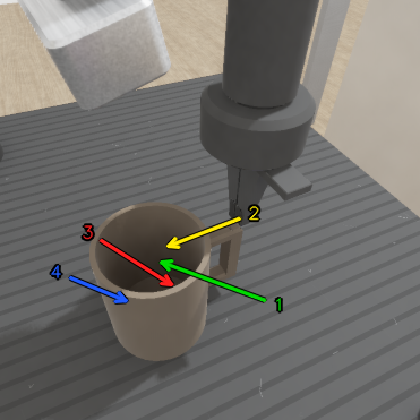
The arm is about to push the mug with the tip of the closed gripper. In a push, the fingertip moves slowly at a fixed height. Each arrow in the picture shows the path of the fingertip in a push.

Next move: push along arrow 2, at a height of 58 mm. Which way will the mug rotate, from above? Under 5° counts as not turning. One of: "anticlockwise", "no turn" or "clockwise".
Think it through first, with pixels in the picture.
The push goes from (239, 218) to (168, 246).
In the picture, it goes mostly left.
The center of mass is at (164, 284). Projected to the push's height, it's at (163, 269).
The push's line passes above the center of mass.
Pushing left, above the center of mass, turns it counterclockwise.
Answer: anticlockwise
